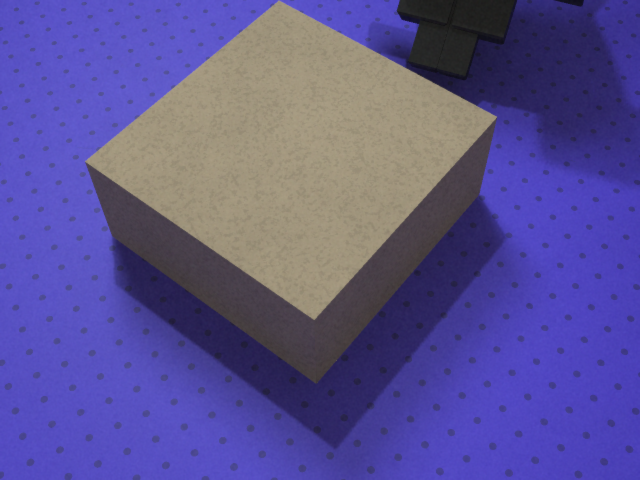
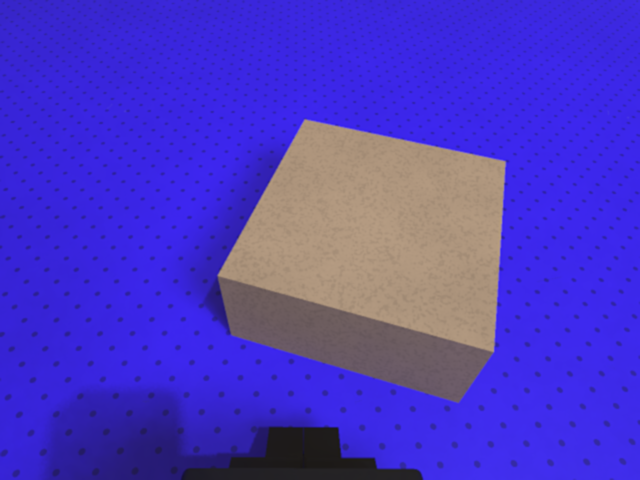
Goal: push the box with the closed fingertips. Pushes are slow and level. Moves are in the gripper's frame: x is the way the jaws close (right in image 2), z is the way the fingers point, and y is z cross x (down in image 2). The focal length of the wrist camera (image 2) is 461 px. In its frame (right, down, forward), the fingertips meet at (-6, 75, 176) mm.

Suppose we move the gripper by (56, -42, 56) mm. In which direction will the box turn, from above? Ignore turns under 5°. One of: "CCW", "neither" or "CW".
CCW

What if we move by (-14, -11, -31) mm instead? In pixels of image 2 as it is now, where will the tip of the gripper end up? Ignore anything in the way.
(256, 468)
